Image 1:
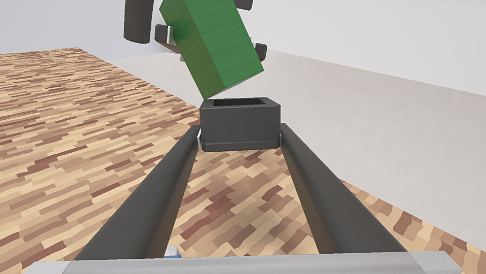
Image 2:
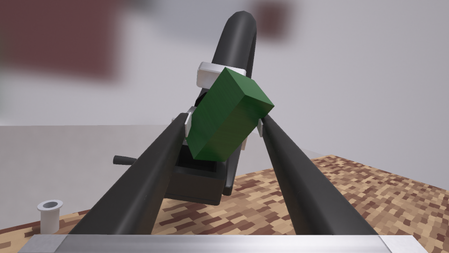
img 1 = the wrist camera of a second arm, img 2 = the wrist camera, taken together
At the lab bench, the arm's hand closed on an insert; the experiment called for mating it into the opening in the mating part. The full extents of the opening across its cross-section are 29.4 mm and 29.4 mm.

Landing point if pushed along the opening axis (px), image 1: [233, 102]
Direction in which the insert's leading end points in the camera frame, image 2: [-0.57, 0.70, 0.44]
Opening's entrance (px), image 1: [238, 101]

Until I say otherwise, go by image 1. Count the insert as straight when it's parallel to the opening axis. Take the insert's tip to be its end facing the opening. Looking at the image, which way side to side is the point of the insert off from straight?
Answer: Right

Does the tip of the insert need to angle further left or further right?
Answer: Further left

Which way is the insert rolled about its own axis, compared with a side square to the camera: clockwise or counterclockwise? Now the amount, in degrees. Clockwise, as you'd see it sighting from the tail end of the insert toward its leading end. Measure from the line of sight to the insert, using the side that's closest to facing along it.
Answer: 34° counterclockwise
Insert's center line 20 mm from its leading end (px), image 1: [217, 53]
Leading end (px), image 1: [233, 86]
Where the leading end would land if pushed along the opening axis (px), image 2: [201, 156]
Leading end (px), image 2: [203, 145]

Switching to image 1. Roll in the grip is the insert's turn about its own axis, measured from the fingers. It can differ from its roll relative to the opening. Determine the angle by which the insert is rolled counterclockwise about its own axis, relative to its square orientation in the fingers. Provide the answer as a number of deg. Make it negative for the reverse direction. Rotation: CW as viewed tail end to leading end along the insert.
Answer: 28

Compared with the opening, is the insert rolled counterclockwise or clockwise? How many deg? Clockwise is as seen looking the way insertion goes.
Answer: 32° counterclockwise
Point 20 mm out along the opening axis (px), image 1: [237, 67]
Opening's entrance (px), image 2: [197, 157]
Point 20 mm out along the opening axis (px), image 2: [201, 133]
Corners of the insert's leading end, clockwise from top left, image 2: [181, 129], [210, 134], [224, 161], [193, 159]

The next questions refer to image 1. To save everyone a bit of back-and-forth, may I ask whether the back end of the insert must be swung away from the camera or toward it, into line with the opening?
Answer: Toward

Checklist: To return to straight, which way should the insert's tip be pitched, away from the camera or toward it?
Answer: The tip should be pitched 5° away from the camera.

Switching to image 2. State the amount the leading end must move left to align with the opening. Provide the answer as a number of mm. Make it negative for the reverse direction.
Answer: 2.7

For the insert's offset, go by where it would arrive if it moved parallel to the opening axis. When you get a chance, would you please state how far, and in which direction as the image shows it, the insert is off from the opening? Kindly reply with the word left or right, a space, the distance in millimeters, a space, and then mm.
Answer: right 2.7 mm
